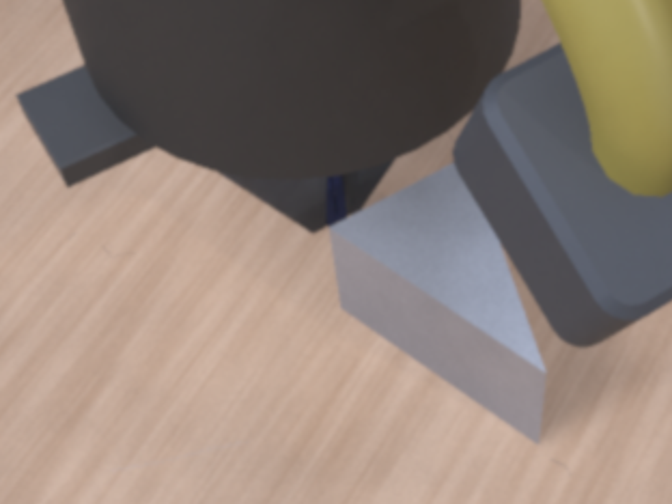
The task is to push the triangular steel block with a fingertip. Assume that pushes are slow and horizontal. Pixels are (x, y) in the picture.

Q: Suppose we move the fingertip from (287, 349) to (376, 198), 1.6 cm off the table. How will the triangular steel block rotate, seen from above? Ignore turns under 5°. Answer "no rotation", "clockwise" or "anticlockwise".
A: clockwise

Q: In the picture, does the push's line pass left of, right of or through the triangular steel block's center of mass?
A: Left of it

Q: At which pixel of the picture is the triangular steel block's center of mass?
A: (446, 289)

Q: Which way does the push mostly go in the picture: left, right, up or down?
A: up
